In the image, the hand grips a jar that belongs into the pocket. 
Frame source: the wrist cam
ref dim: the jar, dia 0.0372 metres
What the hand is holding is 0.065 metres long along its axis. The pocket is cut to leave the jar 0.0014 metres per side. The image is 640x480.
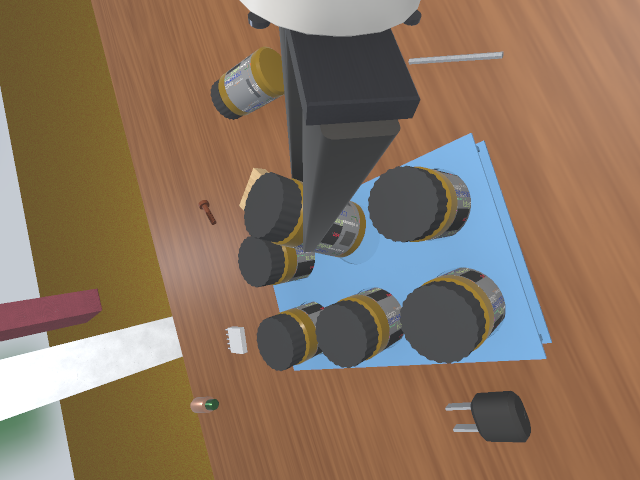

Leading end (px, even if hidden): [345, 229]
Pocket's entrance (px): [353, 234]
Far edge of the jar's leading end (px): [327, 232]
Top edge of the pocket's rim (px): [350, 204]
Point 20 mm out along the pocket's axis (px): [335, 236]
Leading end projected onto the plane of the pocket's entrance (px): [350, 229]
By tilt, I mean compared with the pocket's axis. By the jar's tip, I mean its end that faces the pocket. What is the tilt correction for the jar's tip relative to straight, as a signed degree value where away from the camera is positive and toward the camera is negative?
+6°
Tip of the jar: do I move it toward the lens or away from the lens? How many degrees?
Away from the lens, 6°
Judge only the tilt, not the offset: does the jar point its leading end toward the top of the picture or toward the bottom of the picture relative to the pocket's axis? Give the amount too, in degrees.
Down, 15°
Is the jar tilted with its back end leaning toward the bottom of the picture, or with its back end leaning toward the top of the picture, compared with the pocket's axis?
Up
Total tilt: 16°
